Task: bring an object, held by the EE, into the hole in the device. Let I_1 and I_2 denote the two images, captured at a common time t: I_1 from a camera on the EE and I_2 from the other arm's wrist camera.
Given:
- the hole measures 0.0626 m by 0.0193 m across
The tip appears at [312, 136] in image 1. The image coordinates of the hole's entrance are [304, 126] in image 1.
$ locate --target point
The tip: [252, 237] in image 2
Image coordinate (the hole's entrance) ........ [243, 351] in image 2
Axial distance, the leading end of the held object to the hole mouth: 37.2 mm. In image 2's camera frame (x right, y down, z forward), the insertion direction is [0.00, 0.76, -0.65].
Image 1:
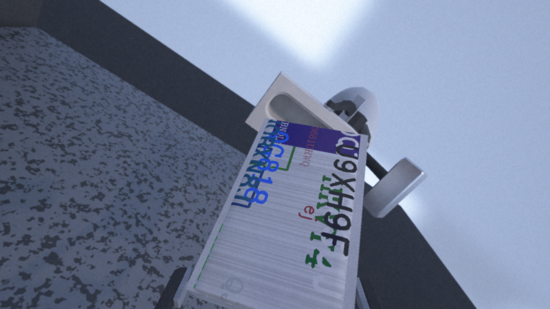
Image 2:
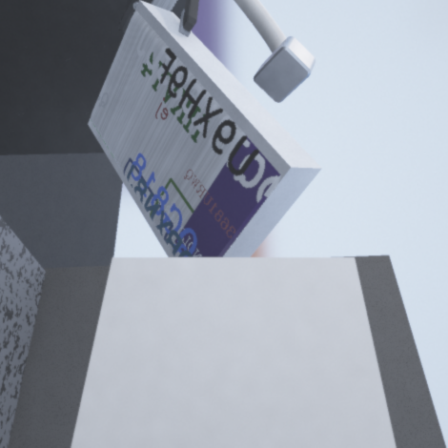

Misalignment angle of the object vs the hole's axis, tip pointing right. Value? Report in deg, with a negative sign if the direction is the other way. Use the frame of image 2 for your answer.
32

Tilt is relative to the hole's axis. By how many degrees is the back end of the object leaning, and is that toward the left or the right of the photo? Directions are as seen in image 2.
32°, toward the left.

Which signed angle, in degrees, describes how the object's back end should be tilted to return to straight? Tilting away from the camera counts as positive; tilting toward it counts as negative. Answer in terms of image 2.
+8°

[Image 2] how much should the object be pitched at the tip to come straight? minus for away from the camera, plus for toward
+8°

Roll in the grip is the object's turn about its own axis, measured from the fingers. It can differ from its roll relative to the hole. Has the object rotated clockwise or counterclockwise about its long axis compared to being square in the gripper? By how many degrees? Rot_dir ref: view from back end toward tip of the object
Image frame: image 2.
4° counterclockwise

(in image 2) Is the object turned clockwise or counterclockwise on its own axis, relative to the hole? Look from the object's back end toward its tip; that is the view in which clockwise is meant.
counterclockwise
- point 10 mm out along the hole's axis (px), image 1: [305, 129]
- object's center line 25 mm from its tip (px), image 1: [303, 167]
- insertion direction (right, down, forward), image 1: [0.03, -0.35, 0.94]
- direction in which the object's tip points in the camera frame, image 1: [0.28, -0.74, 0.61]
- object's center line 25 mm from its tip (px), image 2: [213, 185]
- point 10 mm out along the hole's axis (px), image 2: [243, 316]
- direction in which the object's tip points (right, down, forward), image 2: [0.54, 0.69, -0.48]
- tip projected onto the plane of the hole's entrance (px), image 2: [256, 351]
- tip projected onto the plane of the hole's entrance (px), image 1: [307, 122]
